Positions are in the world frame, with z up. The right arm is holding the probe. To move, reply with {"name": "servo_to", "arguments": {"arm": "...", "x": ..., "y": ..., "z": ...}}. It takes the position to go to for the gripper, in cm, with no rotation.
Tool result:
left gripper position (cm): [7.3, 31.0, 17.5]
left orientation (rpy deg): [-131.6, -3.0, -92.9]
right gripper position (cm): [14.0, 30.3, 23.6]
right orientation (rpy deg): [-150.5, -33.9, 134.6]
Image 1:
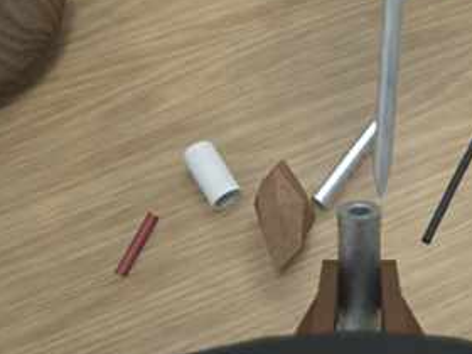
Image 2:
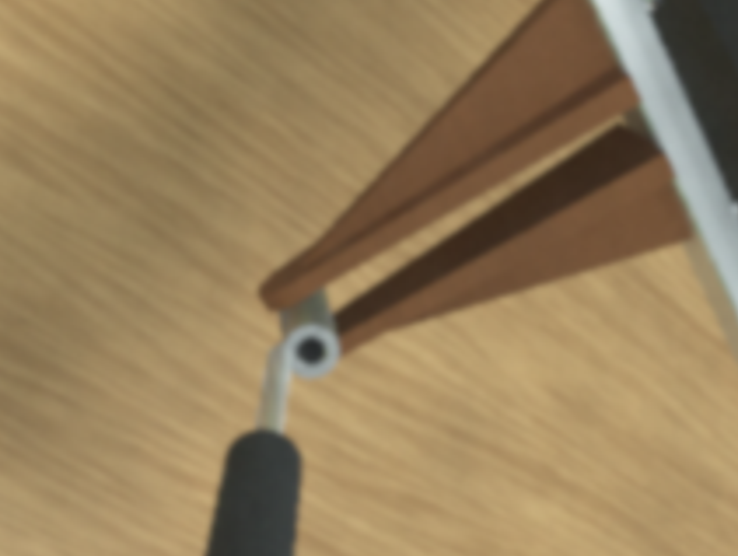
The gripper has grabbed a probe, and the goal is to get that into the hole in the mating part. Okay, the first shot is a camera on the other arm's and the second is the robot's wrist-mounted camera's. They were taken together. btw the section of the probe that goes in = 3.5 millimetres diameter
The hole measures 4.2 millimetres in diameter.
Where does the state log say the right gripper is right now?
[14.0, 30.3, 23.6]
